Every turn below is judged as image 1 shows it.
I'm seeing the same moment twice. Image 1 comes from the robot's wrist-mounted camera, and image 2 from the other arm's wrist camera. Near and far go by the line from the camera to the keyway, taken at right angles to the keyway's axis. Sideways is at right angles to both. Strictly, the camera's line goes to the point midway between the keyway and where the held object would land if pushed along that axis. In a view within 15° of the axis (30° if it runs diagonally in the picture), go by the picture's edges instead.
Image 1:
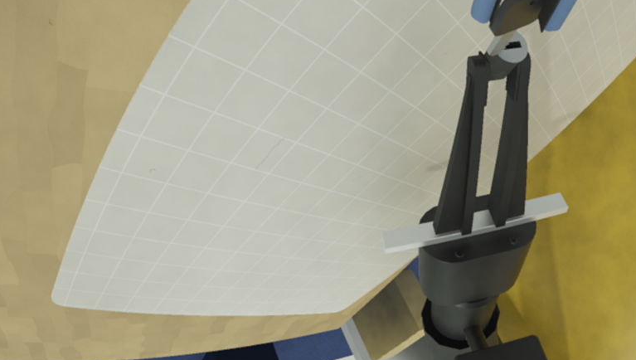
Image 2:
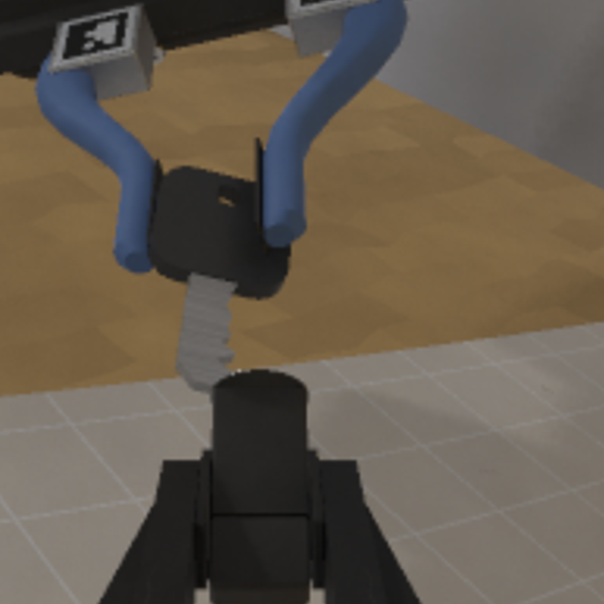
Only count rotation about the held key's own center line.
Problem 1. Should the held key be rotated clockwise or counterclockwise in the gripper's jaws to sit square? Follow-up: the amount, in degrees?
clockwise, 30 degrees
